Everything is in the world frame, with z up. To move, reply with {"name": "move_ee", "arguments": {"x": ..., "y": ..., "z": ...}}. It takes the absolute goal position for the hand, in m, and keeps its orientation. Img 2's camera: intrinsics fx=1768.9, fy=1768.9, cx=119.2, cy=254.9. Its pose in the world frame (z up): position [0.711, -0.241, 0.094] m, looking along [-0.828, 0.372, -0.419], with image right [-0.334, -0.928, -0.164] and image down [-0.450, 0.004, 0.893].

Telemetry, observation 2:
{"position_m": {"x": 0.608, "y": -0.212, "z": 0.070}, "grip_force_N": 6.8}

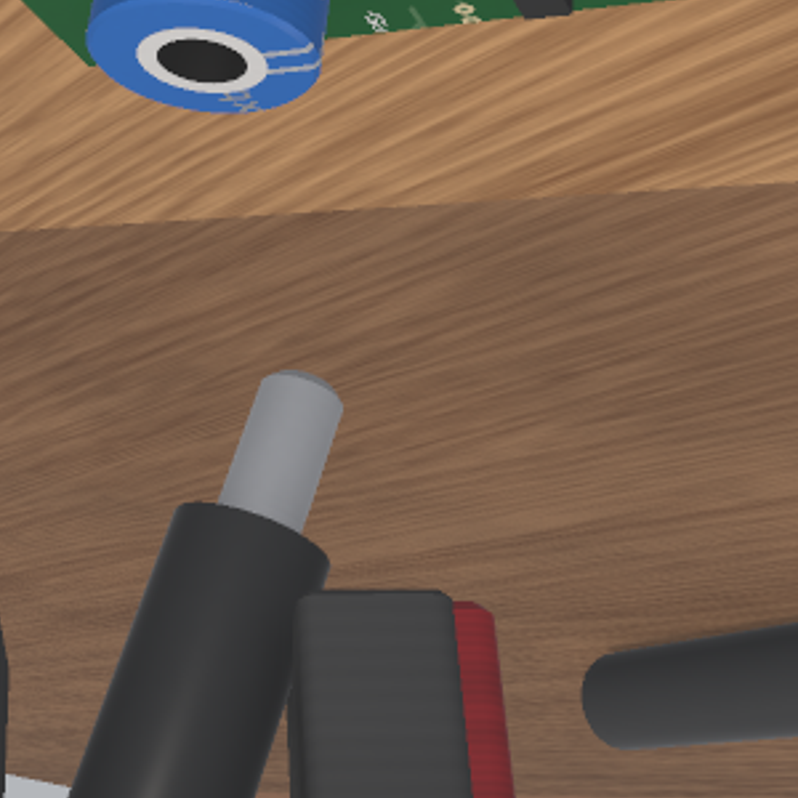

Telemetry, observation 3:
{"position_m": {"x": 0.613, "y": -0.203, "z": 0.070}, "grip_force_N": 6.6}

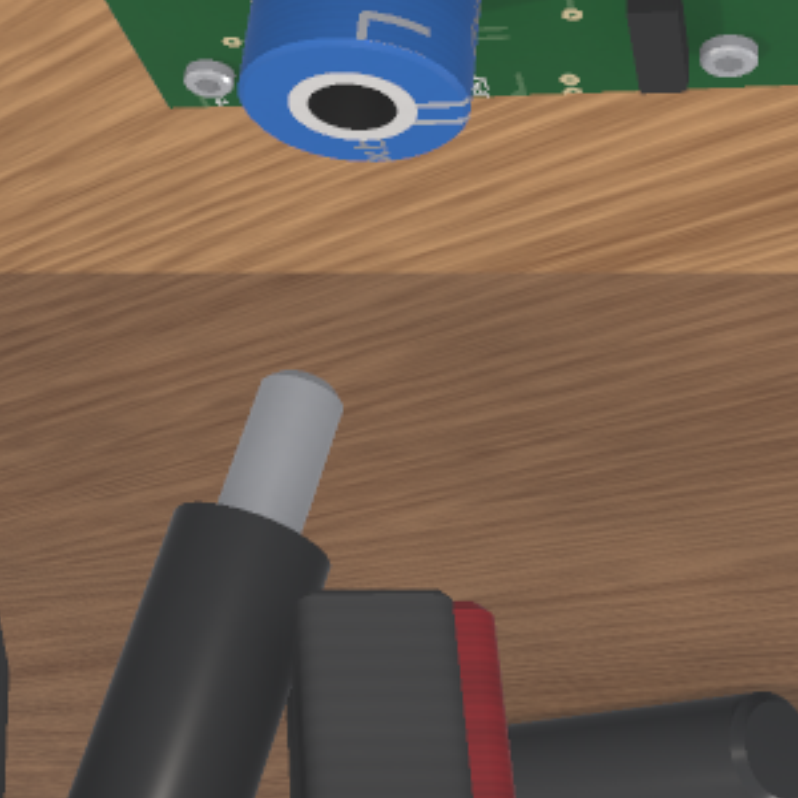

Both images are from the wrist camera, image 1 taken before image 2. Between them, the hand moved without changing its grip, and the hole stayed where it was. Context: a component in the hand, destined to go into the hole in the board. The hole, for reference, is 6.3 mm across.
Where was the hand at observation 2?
{"x": 0.608, "y": -0.212, "z": 0.070}
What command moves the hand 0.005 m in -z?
{"name": "move_ee", "arguments": {"x": 0.613, "y": -0.203, "z": 0.065}}
